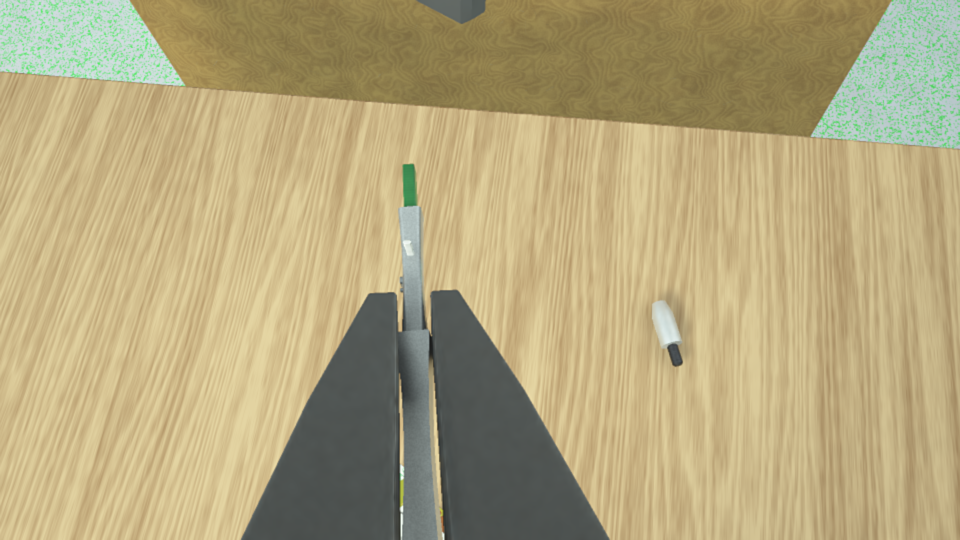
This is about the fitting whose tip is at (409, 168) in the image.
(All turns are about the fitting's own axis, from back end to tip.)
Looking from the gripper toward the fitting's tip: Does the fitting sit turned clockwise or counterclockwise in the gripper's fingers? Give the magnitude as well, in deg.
counterclockwise, 7°
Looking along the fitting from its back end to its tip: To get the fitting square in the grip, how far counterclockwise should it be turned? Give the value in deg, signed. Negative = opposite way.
-7
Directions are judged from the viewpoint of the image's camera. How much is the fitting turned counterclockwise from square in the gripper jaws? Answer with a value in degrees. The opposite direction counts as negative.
7
